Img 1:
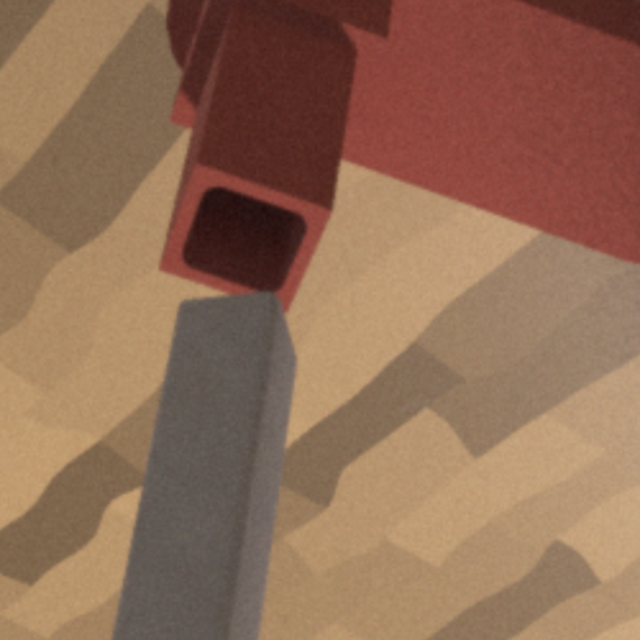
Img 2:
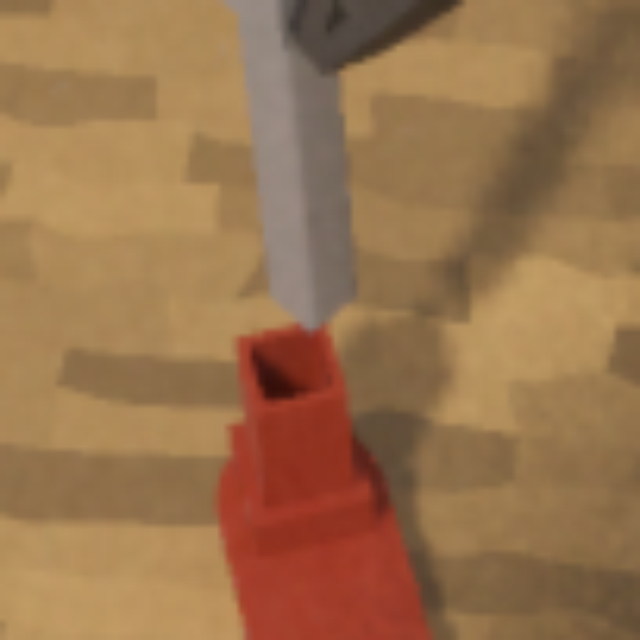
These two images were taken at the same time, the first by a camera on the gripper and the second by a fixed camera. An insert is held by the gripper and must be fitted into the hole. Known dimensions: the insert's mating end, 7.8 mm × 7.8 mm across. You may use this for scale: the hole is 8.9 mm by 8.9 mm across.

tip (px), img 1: (238, 335)
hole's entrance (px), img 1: (243, 241)
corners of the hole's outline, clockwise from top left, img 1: (207, 180), (312, 217), (277, 298), (176, 263)
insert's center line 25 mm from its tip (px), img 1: (194, 593)
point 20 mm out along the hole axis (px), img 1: (209, 413)
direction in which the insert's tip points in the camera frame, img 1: [0.11, -0.81, 0.58]
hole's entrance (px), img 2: (291, 365)
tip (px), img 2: (314, 294)
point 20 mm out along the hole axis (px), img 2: (282, 270)
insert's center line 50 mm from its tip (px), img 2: (288, 29)
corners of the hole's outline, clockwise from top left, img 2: (246, 343), (318, 327), (335, 388), (263, 404)
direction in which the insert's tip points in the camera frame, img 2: [0.01, 0.53, 0.85]
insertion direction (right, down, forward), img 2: [0.00, 0.54, 0.84]
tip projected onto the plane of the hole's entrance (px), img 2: (319, 363)
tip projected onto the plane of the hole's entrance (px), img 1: (262, 211)

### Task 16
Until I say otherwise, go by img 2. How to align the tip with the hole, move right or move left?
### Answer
left

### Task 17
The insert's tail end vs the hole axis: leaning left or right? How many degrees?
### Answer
left, 0.6°

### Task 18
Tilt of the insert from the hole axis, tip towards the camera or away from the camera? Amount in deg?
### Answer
away, 1.1°

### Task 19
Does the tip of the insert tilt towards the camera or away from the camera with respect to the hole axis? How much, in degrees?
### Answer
away, 1.1°

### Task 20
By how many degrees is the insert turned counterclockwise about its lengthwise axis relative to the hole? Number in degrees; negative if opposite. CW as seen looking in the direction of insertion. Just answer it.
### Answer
30.9
